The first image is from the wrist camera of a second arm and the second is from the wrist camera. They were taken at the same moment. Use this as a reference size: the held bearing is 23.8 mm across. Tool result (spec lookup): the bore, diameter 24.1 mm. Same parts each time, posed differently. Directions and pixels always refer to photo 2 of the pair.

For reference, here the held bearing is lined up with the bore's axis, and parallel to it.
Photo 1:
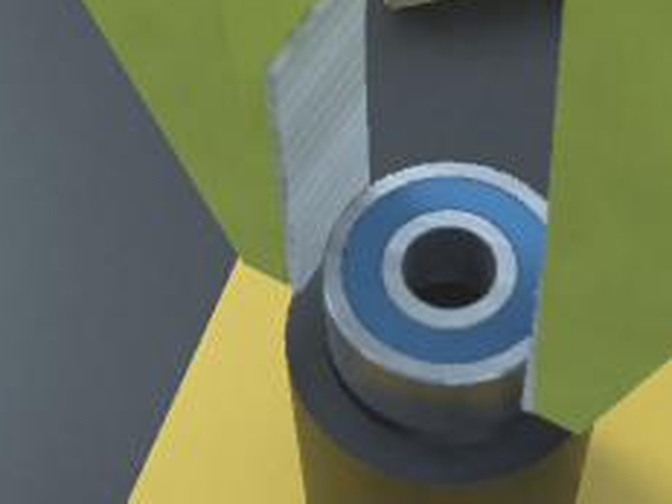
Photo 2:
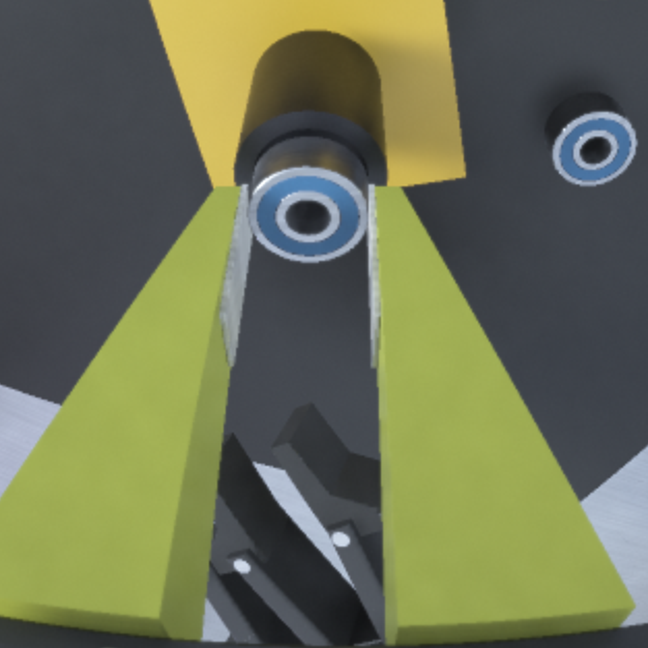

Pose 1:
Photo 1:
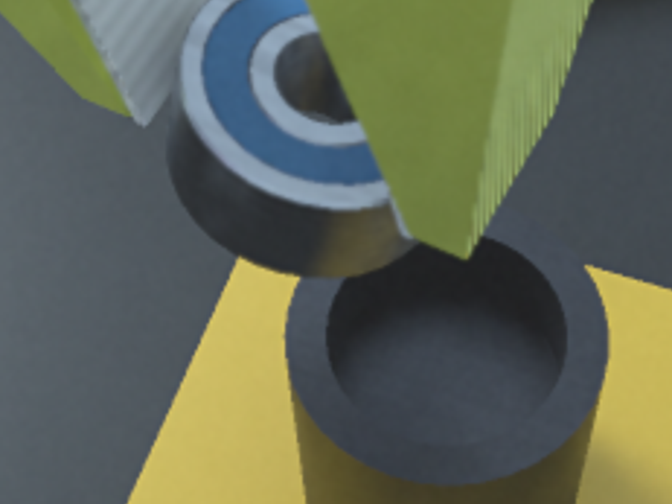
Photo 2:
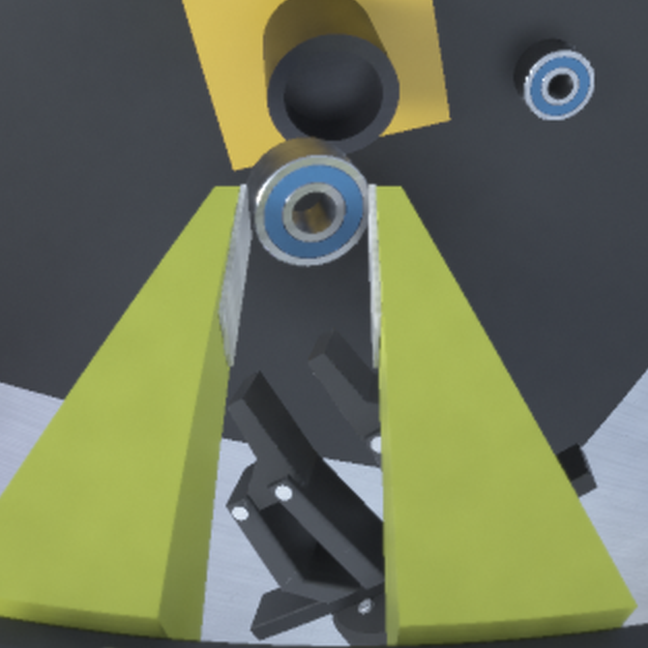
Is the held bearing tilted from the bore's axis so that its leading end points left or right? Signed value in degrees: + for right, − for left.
-11
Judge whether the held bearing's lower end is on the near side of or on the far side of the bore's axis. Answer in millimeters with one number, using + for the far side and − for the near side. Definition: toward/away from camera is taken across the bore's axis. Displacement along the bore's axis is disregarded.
4.5
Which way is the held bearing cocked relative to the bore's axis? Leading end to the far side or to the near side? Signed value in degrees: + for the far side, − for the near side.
6
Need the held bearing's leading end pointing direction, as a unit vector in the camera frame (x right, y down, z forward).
[-0.29, -0.38, 0.88]

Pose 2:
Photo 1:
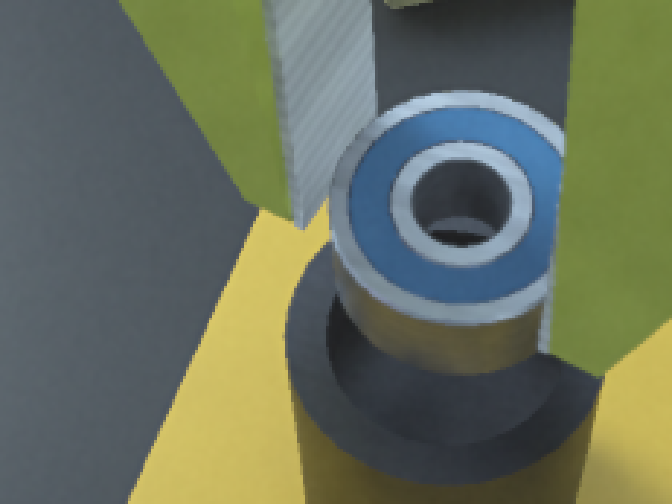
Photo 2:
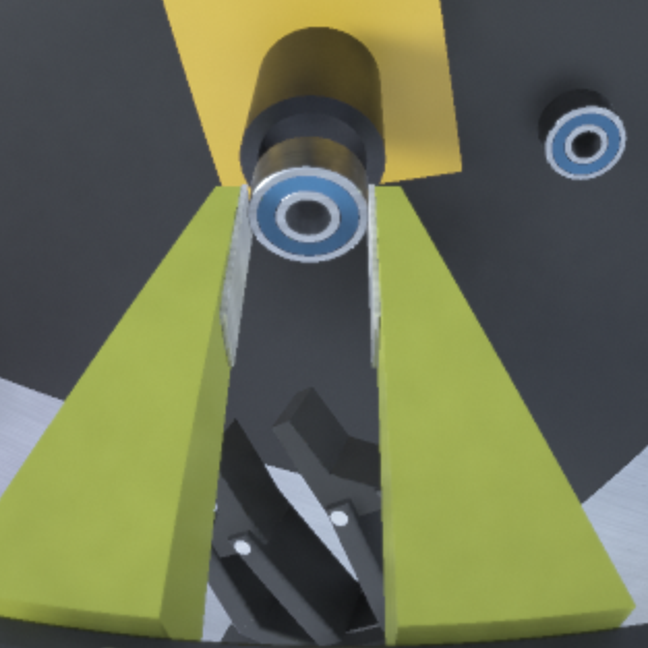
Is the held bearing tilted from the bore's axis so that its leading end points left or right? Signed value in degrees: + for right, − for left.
-1
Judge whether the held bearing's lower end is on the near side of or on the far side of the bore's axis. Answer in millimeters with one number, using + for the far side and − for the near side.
-1.8
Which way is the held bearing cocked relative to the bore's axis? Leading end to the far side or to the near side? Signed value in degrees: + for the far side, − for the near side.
-2
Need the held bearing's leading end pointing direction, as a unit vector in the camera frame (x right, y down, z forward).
[0.00, -0.59, 0.81]

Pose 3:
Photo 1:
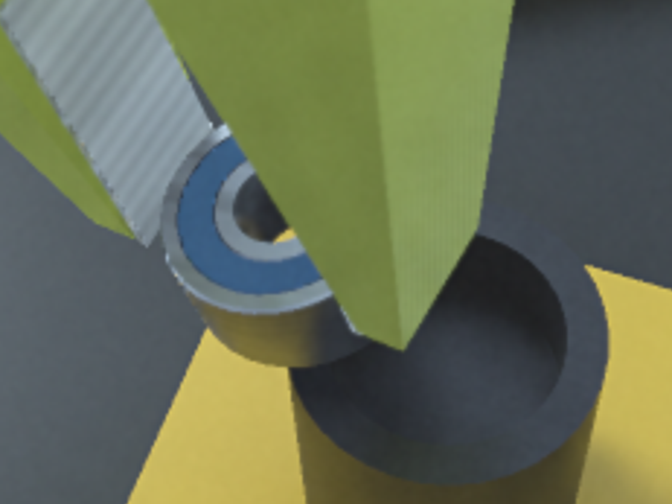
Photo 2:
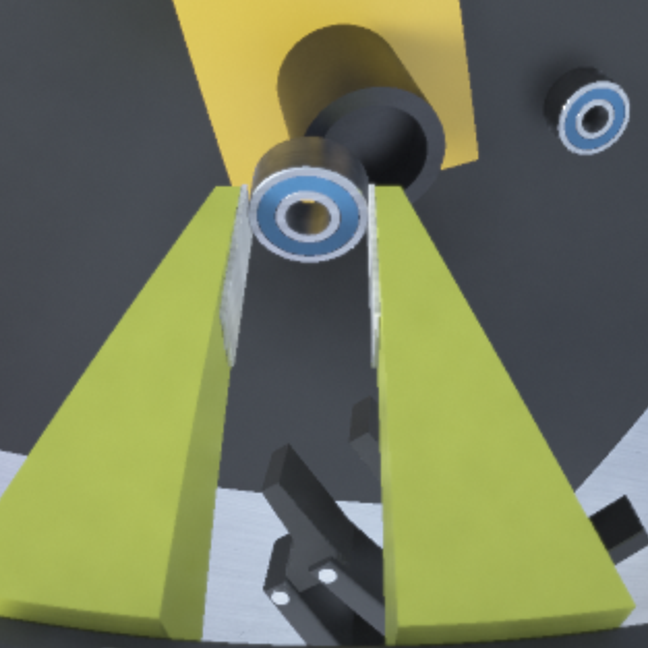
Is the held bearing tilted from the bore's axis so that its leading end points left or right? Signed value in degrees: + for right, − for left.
12
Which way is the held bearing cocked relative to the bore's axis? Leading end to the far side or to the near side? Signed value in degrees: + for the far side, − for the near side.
-1
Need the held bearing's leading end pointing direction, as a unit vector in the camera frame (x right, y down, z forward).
[0.00, -0.59, 0.81]
